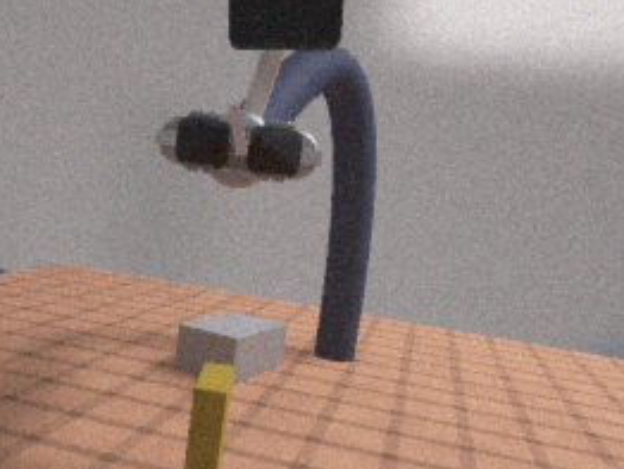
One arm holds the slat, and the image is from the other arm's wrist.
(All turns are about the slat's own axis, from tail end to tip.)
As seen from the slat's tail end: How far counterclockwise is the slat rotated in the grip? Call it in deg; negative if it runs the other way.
-16.9
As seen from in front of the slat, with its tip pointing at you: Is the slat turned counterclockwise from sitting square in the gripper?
Yes
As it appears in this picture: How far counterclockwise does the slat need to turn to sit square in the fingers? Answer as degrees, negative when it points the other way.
-16.9
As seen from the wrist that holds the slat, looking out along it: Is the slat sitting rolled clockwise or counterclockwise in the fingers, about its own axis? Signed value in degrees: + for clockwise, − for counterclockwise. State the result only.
16.9
